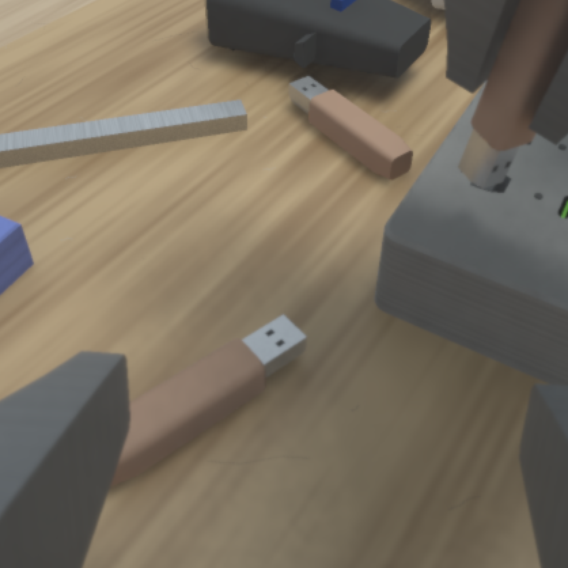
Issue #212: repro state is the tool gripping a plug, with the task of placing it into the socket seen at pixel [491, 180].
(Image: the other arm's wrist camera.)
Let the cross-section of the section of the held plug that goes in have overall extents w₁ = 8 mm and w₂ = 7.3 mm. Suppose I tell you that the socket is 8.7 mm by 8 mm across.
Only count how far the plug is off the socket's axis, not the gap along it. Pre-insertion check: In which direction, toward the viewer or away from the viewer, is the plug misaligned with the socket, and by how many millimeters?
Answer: Toward the viewer, 15 mm
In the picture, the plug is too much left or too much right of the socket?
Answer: Too much left
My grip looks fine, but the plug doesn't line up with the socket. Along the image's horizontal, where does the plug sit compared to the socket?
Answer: To the left of it.
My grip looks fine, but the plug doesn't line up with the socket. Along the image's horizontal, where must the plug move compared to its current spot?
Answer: To the right of it.
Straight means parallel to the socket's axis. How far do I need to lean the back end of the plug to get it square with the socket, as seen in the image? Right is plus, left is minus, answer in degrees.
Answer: -8°
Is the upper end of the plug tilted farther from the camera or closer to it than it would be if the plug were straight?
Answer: closer
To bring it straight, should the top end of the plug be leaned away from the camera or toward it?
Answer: Lean it 2 degrees away from the camera.
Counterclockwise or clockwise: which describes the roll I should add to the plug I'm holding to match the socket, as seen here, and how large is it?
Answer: Counterclockwise, 31°.
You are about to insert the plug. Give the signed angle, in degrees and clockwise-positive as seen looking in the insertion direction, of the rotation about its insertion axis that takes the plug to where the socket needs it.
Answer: -31°
